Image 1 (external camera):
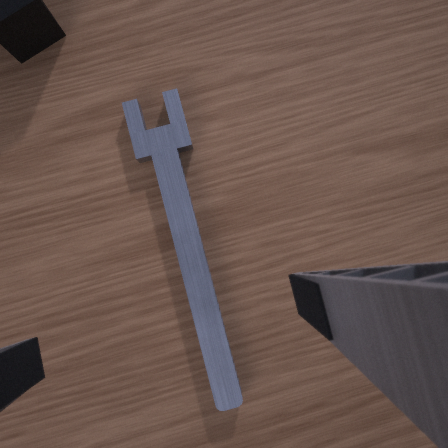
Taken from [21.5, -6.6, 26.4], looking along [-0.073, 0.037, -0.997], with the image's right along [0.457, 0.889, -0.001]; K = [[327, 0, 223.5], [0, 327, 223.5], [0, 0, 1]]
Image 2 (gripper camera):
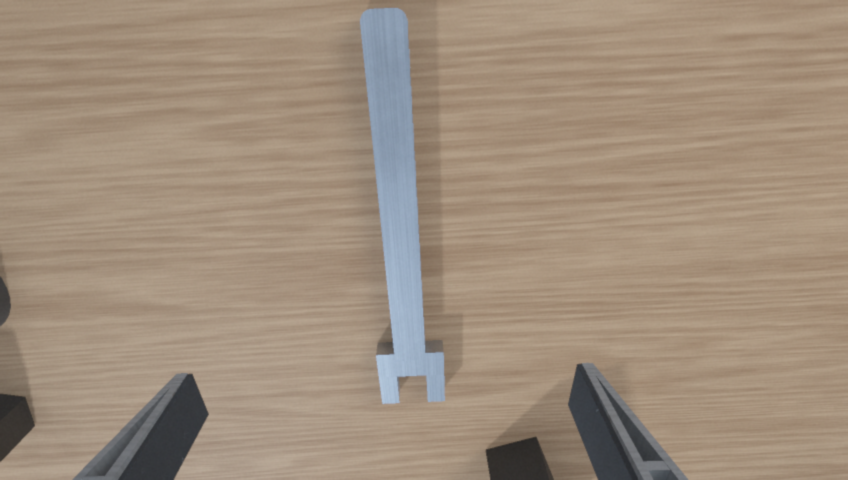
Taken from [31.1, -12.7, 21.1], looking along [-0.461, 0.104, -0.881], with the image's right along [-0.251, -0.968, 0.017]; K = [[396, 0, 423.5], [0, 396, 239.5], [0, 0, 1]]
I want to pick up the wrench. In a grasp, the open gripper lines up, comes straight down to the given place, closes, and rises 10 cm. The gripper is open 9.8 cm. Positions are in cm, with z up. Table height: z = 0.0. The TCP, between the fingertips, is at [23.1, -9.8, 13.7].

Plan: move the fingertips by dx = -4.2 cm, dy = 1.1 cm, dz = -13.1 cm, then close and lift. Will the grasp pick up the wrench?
Yes.
